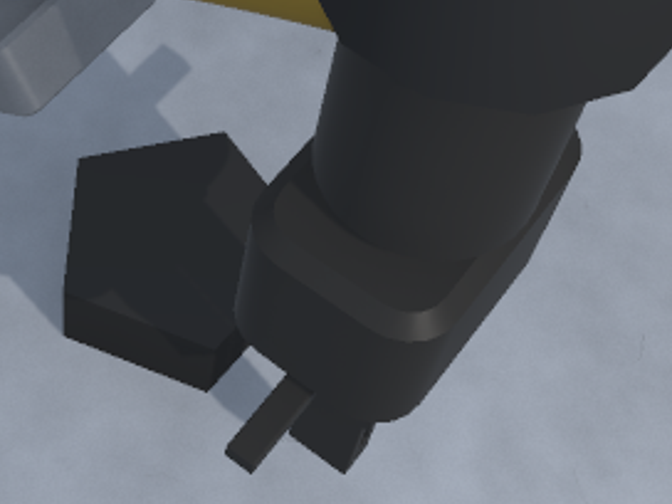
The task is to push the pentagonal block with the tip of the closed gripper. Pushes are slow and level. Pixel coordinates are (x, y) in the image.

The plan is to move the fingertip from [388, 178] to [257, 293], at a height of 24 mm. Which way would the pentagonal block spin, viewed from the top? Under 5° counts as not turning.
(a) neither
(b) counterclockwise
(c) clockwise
c
